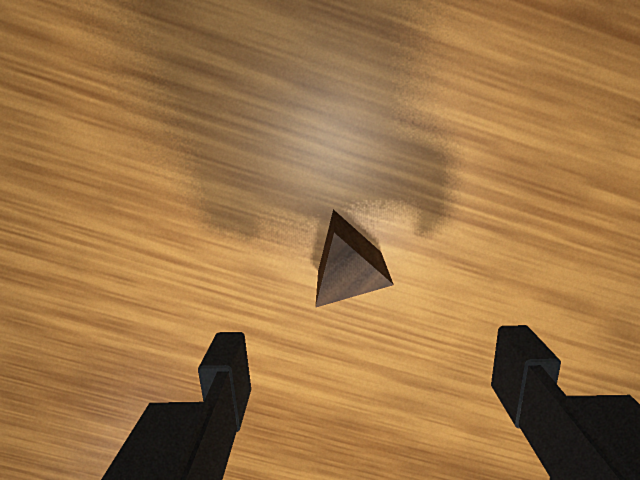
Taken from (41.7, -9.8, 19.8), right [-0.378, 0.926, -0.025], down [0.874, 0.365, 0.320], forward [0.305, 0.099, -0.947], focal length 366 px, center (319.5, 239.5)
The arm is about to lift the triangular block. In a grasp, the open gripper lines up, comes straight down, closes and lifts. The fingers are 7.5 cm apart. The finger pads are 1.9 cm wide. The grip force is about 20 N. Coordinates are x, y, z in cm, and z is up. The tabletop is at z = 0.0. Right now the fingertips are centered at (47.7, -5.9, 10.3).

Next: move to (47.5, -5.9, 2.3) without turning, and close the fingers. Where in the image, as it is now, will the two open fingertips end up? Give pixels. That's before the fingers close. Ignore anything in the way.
(282, 259) and (429, 255)

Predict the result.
It's held firmly, and lifts cleanly.

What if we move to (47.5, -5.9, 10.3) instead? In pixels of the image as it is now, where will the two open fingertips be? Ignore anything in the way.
(251, 355) and (498, 350)

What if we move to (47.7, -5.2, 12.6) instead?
(254, 429) and (557, 425)

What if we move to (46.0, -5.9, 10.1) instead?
(268, 312) and (520, 306)

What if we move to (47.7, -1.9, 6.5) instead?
(357, 335) and (539, 331)
